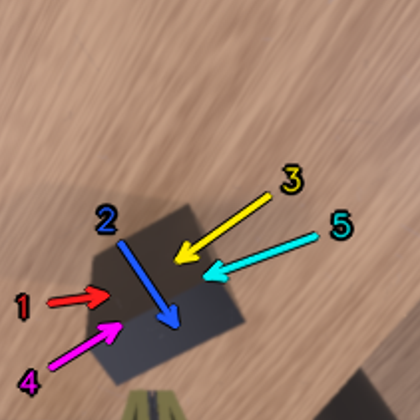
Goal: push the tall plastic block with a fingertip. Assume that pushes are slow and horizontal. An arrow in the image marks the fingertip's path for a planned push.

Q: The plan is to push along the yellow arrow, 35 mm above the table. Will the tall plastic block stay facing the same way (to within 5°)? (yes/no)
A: yes
